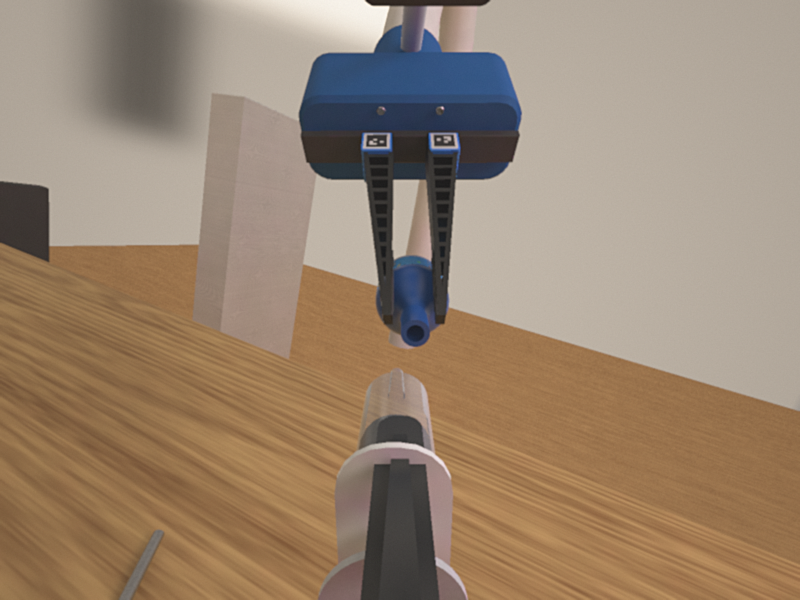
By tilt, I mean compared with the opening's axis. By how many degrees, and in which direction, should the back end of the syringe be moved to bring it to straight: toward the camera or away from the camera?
2°, away from the camera

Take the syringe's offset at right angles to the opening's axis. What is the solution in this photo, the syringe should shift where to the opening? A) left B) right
B

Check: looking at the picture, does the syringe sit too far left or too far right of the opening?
Too far left

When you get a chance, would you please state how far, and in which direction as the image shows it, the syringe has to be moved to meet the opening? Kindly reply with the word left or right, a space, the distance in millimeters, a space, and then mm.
right 7.8 mm

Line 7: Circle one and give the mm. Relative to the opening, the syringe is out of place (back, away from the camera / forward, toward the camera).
Back, away from the camera, 12.8 mm

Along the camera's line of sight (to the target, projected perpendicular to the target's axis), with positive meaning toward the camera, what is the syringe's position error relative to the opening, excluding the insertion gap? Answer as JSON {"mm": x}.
{"mm": -12.8}

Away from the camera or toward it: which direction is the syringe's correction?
Toward the camera.
